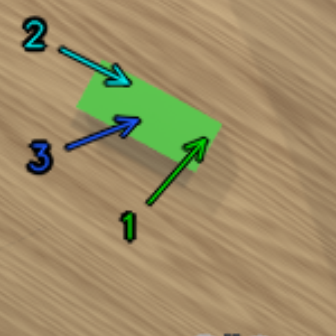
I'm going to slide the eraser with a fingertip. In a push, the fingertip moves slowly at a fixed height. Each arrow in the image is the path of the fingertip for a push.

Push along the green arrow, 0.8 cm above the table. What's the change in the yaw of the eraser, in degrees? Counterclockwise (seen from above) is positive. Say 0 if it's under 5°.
34
